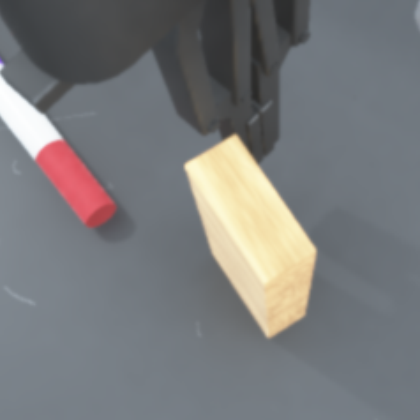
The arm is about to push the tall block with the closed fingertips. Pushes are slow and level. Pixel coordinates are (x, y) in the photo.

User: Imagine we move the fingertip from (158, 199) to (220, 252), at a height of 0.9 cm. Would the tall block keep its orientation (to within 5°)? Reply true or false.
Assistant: true
